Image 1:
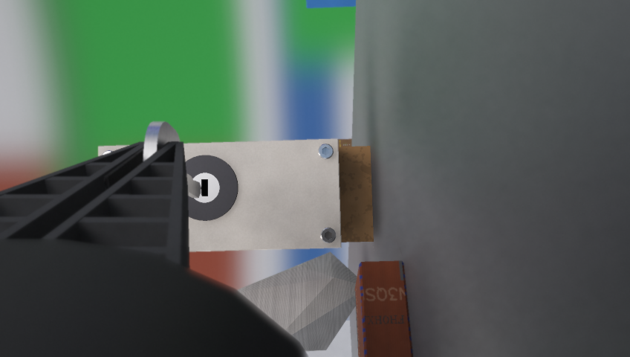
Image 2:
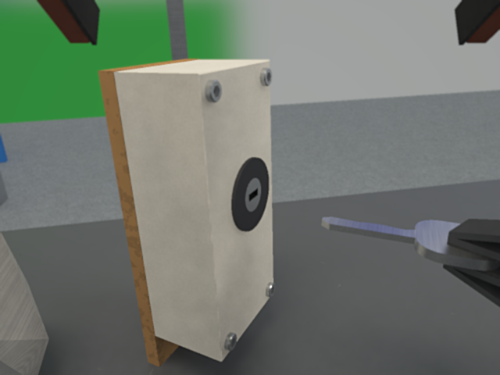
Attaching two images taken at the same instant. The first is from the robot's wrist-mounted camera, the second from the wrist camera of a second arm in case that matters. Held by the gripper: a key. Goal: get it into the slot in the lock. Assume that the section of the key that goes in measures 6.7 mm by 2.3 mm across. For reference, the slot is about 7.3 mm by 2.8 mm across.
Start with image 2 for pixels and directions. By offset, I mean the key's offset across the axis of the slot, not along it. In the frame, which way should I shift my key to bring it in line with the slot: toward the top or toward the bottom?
top
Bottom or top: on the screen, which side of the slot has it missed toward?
bottom
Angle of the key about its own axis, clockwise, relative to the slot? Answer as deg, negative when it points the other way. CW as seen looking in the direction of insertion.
2
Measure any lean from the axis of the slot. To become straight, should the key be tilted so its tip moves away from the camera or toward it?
It should be tilted so its tip moves away from the camera.
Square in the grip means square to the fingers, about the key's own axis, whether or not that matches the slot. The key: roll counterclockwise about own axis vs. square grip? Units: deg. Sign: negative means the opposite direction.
0
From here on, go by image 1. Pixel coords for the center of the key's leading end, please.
[198, 190]
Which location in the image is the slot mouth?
[204, 187]
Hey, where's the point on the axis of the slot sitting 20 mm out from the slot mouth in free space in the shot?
[191, 185]
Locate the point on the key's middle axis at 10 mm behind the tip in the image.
[191, 185]
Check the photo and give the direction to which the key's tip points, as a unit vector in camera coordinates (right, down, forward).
[-0.01, 0.18, 0.98]
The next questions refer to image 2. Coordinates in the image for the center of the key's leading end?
[322, 221]
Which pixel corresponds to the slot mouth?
[253, 194]
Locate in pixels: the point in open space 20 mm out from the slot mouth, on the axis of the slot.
[303, 203]
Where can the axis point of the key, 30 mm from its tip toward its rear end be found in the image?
[415, 236]
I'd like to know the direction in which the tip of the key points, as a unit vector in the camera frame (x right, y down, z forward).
[-0.94, -0.13, 0.32]
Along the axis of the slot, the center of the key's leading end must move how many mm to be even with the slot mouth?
27.5 mm
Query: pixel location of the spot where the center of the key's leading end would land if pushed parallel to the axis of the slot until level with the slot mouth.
[251, 208]
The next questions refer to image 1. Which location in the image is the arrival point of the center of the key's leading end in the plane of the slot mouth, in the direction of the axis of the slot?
[215, 192]
